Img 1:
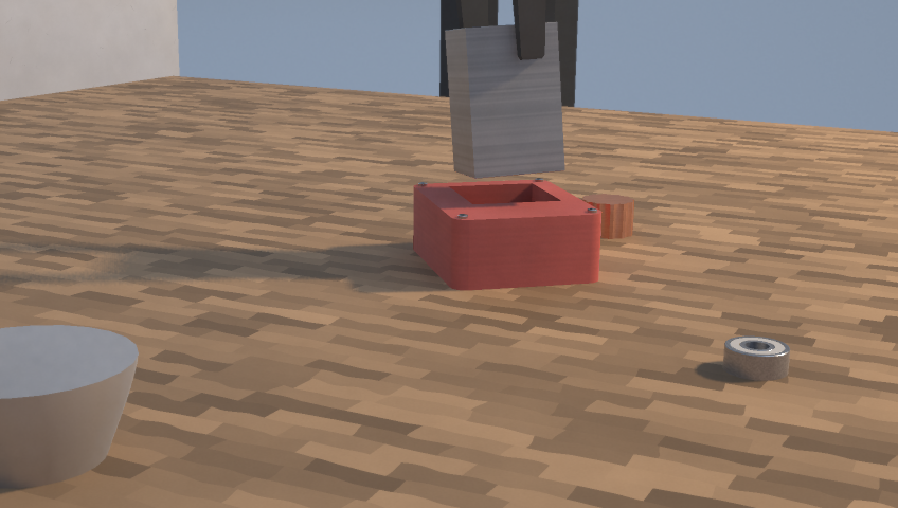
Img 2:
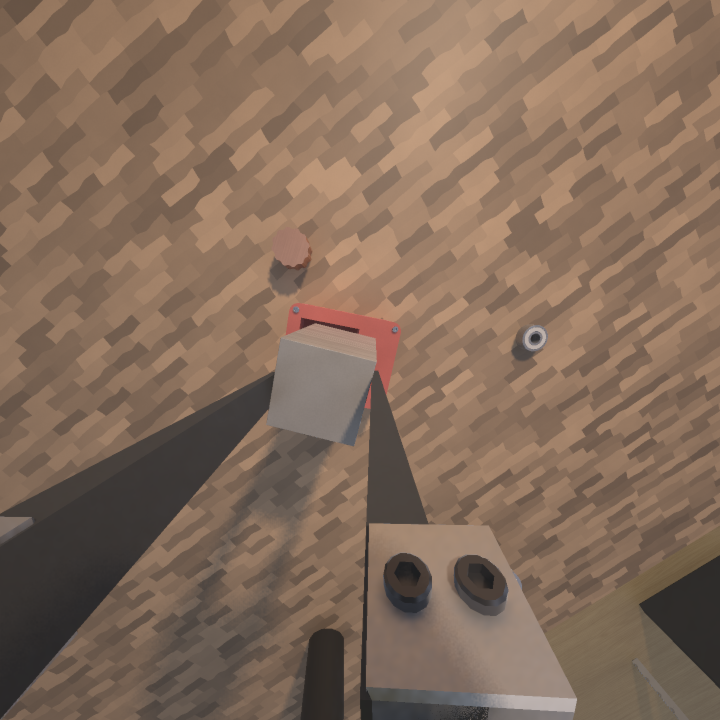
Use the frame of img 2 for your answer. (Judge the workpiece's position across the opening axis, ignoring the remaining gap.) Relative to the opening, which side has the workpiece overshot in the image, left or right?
Right
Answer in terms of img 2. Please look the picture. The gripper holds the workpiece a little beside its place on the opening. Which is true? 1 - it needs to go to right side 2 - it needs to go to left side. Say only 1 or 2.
2
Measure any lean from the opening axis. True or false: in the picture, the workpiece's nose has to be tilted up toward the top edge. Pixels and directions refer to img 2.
False
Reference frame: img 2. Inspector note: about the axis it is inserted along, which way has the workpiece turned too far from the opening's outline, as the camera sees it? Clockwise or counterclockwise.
clockwise
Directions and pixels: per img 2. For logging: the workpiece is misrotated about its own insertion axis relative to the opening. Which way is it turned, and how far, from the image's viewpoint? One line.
clockwise 2 degrees
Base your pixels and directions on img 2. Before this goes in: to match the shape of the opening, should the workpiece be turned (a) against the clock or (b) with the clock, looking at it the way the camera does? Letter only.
a
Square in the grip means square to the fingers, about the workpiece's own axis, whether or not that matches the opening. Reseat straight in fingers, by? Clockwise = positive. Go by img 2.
-16°
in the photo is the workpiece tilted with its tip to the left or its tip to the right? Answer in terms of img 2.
right
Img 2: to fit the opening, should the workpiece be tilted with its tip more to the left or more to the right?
left
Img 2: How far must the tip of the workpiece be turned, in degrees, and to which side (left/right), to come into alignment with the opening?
7 degrees, left
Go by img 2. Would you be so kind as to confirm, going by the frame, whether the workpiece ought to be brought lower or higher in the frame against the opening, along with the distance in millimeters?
Higher, 4 mm
